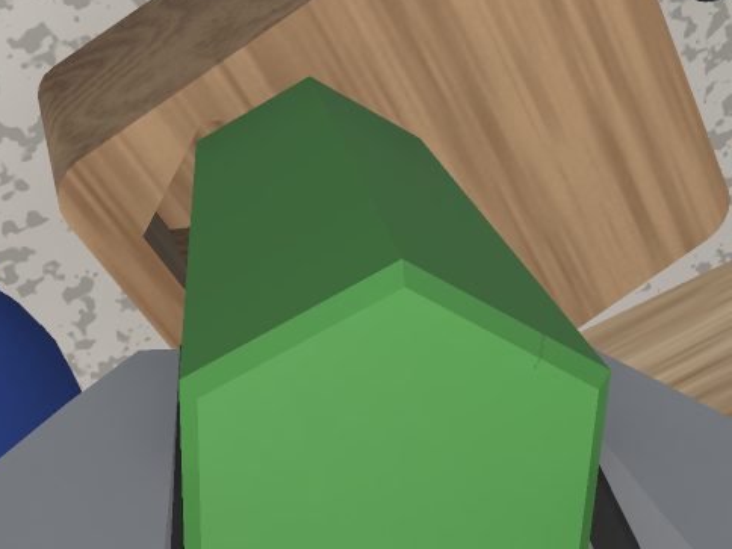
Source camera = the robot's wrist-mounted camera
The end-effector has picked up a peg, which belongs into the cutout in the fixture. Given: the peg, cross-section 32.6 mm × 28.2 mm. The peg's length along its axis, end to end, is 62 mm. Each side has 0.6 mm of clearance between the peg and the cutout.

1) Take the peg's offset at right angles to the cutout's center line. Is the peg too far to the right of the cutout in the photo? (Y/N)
Y
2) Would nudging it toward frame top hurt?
Yes
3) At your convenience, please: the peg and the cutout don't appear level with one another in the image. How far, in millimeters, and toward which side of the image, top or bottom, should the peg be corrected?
Toward the bottom, 4.1 mm
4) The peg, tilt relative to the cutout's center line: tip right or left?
right
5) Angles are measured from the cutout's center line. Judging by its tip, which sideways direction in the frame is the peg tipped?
Right
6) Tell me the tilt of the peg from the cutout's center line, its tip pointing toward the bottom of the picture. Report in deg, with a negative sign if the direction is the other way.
5
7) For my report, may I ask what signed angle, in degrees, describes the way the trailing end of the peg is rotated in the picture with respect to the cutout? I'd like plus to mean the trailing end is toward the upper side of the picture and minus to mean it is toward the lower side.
+5°
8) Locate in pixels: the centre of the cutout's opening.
[268, 219]
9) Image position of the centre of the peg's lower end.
[306, 198]
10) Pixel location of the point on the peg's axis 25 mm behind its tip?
[329, 274]
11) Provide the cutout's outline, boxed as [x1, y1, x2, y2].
[149, 109, 379, 320]
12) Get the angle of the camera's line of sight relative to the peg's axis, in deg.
19
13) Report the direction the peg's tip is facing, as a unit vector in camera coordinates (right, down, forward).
[-0.03, -0.30, 0.95]
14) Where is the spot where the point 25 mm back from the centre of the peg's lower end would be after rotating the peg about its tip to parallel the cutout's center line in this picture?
[381, 290]
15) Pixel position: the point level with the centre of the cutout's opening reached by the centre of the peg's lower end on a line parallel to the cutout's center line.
[298, 187]
